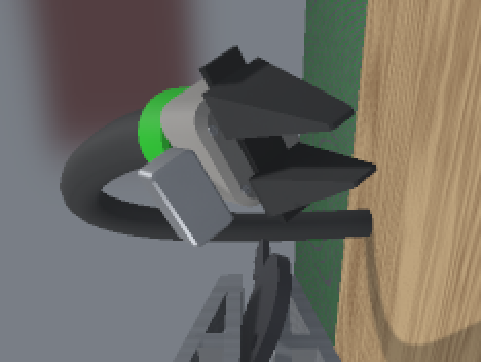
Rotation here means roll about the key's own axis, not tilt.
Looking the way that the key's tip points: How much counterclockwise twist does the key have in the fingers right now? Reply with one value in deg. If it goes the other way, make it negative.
-20
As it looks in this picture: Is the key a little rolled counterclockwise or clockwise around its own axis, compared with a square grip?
clockwise
